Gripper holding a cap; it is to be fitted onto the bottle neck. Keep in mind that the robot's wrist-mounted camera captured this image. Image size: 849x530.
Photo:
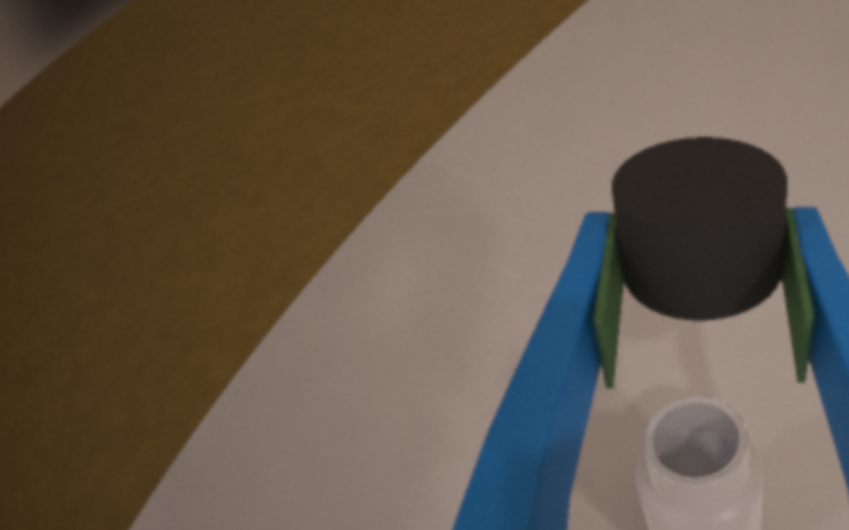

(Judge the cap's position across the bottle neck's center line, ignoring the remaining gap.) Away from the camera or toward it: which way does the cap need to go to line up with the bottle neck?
toward
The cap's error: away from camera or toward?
Away from the camera.
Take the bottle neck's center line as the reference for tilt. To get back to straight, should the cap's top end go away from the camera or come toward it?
Toward
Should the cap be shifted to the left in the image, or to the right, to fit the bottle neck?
It should be shifted to the left.
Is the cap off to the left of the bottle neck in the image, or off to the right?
It's off to the right.
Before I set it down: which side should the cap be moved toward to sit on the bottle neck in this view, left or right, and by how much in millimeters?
Left, 6 millimeters
